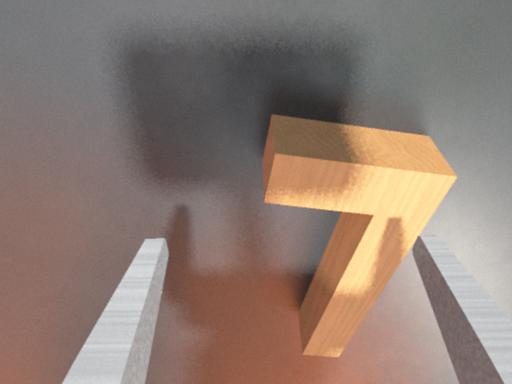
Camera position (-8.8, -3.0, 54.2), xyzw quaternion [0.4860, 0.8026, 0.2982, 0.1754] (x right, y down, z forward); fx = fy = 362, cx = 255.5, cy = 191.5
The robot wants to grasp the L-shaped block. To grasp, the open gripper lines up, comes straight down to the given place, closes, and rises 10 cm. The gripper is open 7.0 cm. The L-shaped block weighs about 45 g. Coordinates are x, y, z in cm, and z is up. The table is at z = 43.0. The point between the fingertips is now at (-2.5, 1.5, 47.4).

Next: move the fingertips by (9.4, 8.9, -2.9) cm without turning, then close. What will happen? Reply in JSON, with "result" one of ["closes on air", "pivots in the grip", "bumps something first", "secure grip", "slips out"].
{"result": "closes on air"}

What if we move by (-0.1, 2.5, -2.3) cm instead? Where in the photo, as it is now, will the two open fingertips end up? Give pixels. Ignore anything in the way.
(249, 215) and (449, 213)

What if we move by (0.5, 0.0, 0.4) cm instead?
(157, 265) and (405, 262)

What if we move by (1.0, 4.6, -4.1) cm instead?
(281, 219) and (446, 217)

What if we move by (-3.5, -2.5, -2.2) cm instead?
(132, 67) and (409, 65)

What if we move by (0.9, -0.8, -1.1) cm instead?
(140, 227) and (364, 225)

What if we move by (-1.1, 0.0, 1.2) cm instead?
(172, 256) and (464, 253)

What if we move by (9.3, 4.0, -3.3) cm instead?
(194, 324) and (325, 322)
